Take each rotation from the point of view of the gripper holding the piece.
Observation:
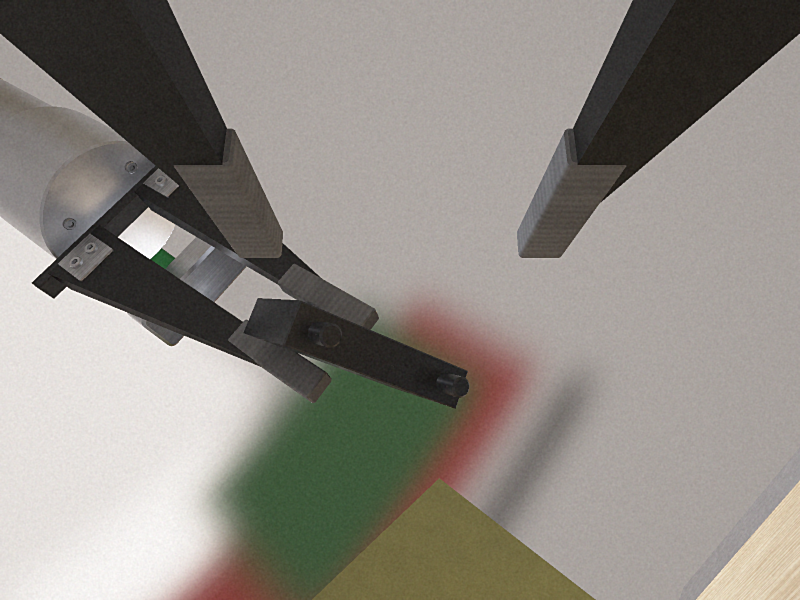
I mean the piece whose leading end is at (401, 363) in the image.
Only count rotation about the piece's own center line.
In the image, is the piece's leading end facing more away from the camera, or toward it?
toward

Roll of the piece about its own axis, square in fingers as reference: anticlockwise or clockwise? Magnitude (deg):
19° clockwise

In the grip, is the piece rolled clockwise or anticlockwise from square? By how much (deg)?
19° clockwise
